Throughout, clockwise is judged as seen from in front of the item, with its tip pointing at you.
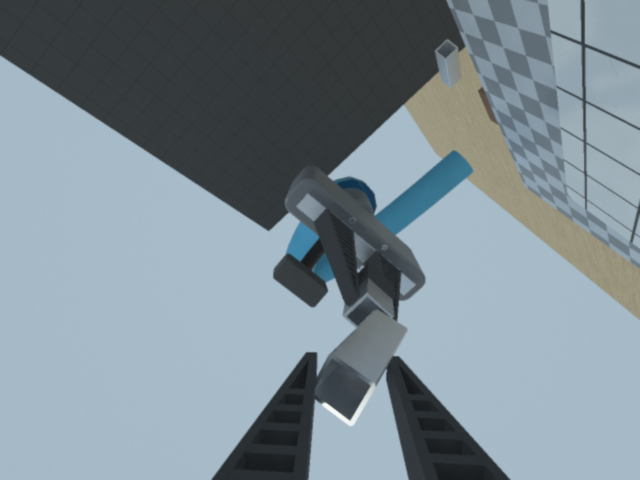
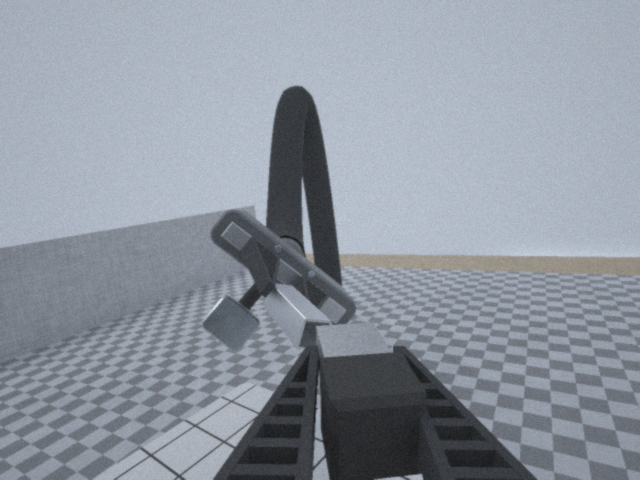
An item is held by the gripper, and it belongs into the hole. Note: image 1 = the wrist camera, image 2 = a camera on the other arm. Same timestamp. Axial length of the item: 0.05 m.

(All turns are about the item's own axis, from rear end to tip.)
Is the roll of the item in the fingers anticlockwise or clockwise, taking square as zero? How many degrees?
25° anticlockwise
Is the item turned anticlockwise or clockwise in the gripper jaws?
anticlockwise
